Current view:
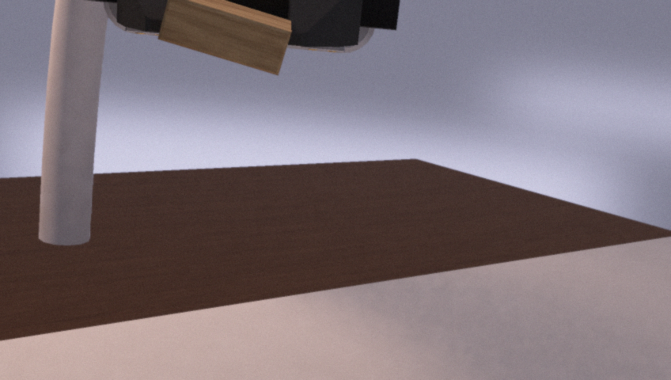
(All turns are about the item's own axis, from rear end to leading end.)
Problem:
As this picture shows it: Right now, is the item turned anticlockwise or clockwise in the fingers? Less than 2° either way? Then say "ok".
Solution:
clockwise

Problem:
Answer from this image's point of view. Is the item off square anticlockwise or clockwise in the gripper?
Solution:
clockwise

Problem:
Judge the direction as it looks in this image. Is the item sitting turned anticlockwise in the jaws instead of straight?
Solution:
no
